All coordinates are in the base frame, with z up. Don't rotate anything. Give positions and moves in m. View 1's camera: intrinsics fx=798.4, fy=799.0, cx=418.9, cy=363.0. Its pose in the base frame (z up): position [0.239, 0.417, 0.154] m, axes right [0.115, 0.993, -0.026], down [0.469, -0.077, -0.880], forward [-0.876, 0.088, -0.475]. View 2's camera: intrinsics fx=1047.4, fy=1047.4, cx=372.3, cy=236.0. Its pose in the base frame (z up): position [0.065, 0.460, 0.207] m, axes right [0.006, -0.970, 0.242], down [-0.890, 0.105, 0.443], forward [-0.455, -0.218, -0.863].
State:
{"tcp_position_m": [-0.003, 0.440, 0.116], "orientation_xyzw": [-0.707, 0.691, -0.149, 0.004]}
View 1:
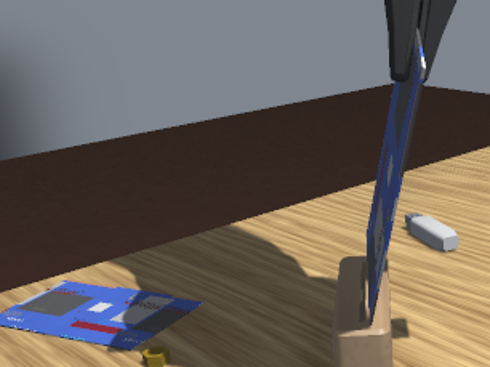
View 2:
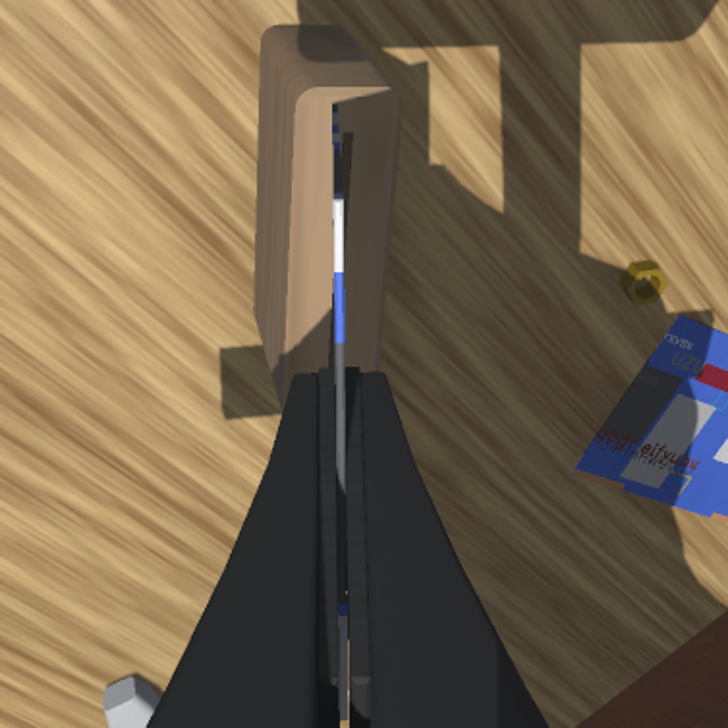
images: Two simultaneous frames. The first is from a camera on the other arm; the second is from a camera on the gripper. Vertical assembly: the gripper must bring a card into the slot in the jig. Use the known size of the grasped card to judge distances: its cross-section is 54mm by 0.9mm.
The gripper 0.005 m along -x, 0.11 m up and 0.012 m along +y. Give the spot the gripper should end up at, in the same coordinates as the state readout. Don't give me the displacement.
[-0.008, 0.452, 0.226]
